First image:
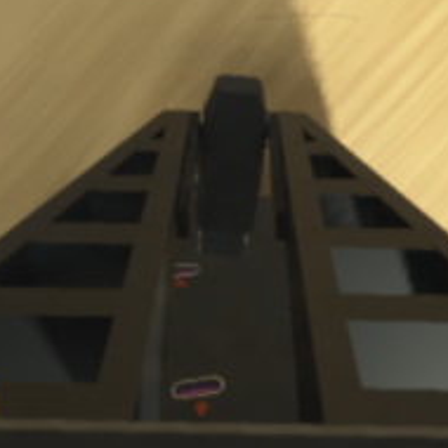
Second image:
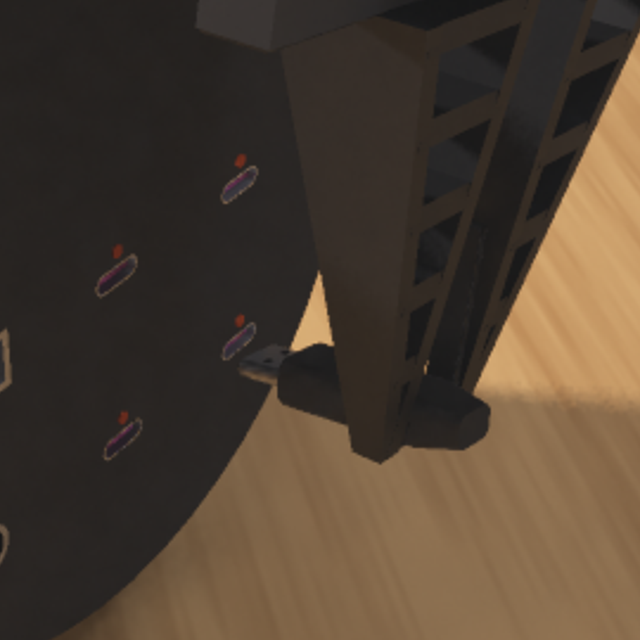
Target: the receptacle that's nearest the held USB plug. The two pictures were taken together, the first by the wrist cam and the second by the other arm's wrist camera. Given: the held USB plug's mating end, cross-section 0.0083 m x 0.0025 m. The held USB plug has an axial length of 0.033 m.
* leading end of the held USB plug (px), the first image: (221, 251)
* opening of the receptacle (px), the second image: (116, 275)

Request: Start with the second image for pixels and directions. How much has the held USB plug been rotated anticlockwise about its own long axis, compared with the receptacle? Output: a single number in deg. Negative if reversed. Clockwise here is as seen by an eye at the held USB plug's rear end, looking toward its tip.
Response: -11.9

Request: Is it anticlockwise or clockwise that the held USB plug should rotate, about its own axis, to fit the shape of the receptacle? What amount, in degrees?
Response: 11.9 deg anticlockwise
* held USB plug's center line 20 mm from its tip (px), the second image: (383, 398)

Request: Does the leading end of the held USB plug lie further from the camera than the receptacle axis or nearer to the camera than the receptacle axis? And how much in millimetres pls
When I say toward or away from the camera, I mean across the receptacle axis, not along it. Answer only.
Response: 3 mm nearer

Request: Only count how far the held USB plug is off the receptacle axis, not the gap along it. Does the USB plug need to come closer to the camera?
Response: No.

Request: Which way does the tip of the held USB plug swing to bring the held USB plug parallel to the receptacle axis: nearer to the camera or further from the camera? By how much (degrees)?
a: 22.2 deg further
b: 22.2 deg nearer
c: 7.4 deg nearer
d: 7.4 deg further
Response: c
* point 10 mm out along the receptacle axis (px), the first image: (197, 339)
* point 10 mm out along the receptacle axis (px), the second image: (173, 299)
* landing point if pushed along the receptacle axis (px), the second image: (98, 292)
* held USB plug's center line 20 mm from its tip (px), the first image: (231, 154)
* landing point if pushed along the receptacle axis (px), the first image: (219, 381)
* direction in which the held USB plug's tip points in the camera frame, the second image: [-0.76, -0.20, 0.61]
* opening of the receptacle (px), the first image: (197, 387)
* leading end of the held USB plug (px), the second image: (256, 359)
